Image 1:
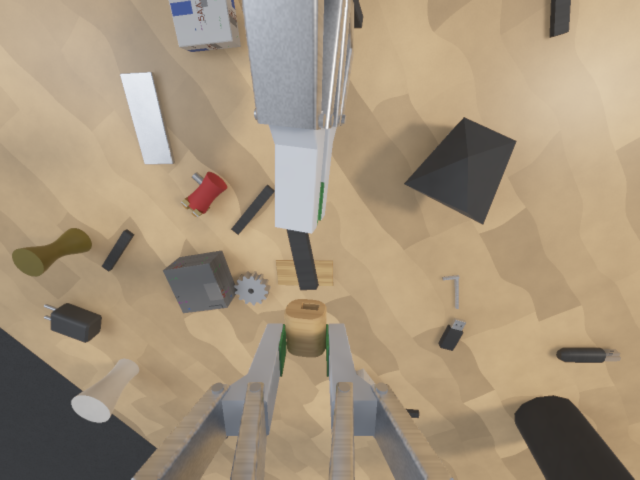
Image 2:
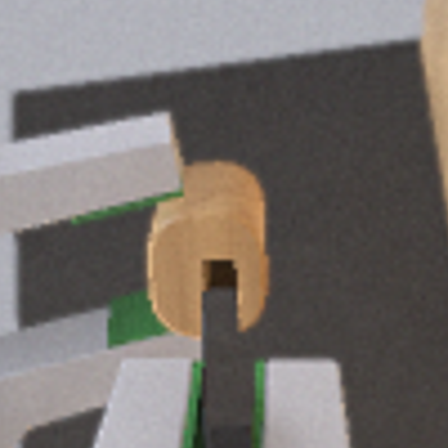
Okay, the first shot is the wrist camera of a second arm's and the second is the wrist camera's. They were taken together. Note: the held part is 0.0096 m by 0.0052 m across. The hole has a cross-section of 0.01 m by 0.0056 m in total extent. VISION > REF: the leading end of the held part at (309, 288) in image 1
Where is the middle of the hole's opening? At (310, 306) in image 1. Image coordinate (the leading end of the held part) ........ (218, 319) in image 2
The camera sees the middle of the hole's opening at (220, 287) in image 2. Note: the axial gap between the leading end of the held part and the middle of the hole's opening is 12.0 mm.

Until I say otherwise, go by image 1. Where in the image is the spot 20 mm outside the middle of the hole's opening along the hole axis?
(309, 275)

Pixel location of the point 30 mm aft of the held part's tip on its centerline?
(298, 236)

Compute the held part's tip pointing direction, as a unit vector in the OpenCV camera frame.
[0.18, 0.94, 0.28]

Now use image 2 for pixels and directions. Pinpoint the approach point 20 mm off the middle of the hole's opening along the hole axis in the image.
(216, 342)

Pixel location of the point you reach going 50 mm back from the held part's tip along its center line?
(226, 430)

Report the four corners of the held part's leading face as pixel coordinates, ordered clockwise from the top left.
(202, 289), (234, 289), (234, 348), (202, 349)

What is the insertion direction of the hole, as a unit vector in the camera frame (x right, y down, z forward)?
[-0.01, -0.19, 0.98]

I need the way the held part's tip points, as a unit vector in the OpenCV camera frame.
[-0.06, -0.01, 1.00]

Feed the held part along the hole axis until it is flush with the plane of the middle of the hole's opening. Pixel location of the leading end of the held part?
(220, 287)

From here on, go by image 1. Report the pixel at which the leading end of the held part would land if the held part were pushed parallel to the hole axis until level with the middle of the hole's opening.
(310, 306)

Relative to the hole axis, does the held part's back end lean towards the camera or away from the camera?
Away

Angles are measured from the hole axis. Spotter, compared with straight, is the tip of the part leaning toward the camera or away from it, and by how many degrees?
Toward the camera, 5.8°

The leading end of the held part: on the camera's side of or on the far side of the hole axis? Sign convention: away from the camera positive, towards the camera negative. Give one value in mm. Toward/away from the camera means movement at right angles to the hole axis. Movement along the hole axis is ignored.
0

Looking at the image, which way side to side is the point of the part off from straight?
Right

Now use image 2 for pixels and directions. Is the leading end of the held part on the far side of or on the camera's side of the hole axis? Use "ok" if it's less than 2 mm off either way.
ok
